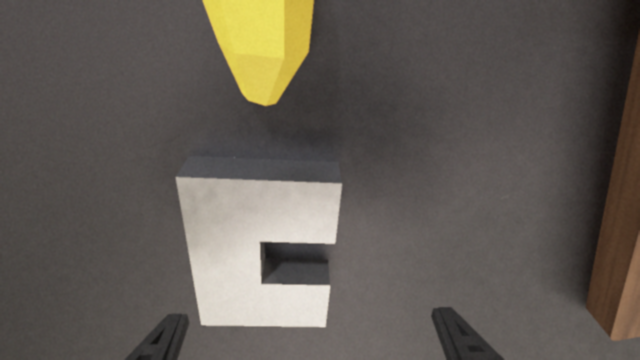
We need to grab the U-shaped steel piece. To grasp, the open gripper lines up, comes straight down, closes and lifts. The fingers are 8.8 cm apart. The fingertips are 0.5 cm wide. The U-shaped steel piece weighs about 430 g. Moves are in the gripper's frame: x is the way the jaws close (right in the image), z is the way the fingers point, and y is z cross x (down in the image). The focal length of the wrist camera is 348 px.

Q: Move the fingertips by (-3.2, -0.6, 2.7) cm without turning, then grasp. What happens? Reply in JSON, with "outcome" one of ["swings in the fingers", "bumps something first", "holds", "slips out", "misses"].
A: {"outcome": "holds"}

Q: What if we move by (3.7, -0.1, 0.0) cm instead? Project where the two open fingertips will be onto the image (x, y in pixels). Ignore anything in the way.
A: (290, 313) and (529, 307)

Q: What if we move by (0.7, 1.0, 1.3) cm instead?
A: (219, 306) and (434, 300)

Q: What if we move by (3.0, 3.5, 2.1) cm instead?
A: (281, 325) and (467, 321)
